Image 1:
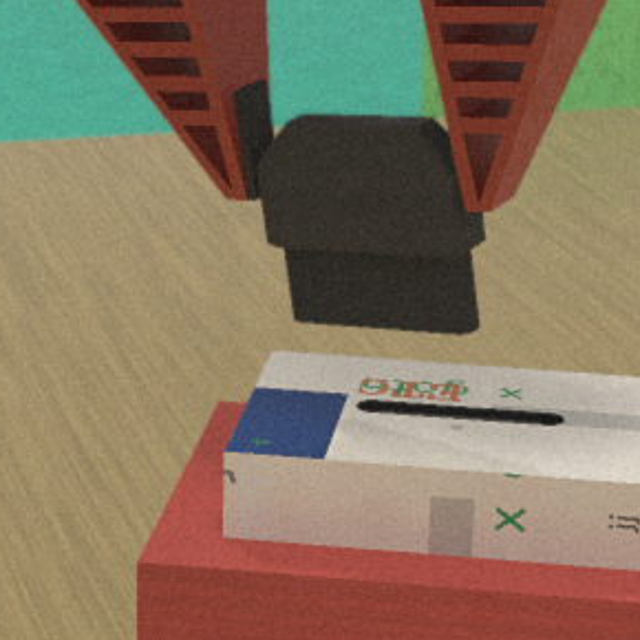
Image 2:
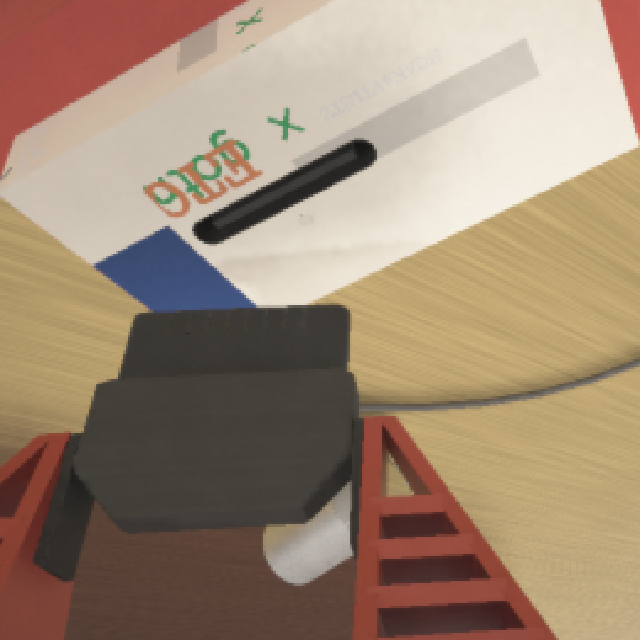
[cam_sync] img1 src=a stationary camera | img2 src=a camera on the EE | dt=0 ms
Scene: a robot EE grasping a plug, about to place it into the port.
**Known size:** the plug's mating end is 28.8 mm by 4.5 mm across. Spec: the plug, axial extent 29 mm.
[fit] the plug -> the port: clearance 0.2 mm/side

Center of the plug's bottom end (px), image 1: (385, 323)
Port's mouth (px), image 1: (459, 412)
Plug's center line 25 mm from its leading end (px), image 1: (362, 147)
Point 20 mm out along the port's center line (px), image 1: (466, 276)
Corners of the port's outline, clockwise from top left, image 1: (360, 398), (563, 413), (562, 426), (355, 411)
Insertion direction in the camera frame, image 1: [-0.03, 0.94, 0.34]
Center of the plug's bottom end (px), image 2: (243, 317)
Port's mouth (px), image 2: (283, 194)
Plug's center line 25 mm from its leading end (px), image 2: (217, 489)
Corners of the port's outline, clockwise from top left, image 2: (186, 226), (363, 134), (381, 160), (209, 248)
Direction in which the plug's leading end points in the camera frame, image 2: [-0.06, -0.81, 0.58]
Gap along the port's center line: 14 mm
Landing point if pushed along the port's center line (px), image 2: (243, 247)
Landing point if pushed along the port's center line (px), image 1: (382, 419)

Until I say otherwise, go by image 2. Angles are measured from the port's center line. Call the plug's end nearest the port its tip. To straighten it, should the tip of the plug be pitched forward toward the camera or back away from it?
The tip should be pitched back away from the camera.

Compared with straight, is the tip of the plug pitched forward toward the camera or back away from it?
The tip is pitched forward toward the camera.

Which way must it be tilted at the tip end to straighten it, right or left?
left

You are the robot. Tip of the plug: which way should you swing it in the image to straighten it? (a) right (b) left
b

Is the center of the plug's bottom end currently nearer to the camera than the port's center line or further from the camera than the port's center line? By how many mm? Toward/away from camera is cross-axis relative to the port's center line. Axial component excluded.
Further, 10 mm

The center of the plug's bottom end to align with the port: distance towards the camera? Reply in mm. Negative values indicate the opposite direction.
10

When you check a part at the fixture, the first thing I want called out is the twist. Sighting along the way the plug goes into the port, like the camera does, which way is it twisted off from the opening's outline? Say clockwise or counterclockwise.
clockwise

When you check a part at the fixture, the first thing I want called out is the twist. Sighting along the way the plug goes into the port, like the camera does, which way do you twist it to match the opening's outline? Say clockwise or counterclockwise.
counterclockwise
